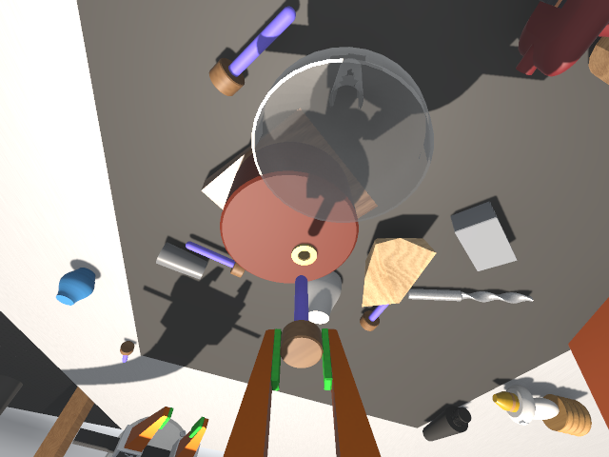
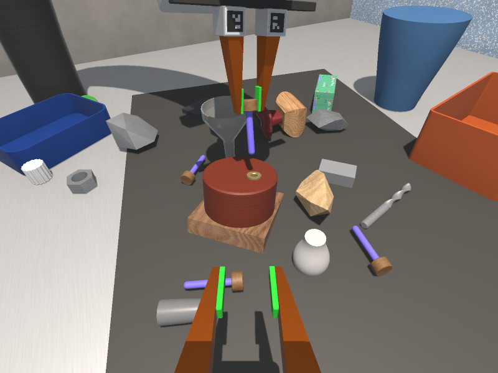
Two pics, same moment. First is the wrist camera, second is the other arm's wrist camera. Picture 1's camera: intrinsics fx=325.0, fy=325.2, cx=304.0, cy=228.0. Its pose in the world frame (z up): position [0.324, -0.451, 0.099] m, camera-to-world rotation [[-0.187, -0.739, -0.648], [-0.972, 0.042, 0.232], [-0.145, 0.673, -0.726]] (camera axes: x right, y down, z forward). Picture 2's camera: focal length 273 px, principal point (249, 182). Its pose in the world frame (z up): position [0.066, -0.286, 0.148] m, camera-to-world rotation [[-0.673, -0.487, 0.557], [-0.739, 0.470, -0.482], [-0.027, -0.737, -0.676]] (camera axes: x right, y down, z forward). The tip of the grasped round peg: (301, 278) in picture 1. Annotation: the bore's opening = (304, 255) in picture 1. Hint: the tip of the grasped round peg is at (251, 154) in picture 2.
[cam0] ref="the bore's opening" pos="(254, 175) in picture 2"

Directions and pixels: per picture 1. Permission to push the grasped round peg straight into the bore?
Not yet. Swing the grasped round peg's tail end 12° further from the camera, pivoting on its tip. Move the grasped round peg 1.5 mm to the right and 3.0 mm further from the camera. Then push it straight in.
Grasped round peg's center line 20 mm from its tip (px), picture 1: (301, 304)
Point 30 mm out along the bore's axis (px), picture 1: (304, 299)
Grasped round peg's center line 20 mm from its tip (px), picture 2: (250, 131)
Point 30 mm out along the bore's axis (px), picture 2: (255, 144)
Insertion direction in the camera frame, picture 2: [-0.04, 0.85, 0.52]
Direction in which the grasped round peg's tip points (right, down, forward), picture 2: [0.07, 0.93, 0.37]
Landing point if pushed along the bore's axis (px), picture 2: (250, 173)
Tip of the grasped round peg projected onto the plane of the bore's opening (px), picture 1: (301, 251)
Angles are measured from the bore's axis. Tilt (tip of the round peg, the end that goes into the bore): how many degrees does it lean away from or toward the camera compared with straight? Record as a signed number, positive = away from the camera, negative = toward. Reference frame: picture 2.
-10°
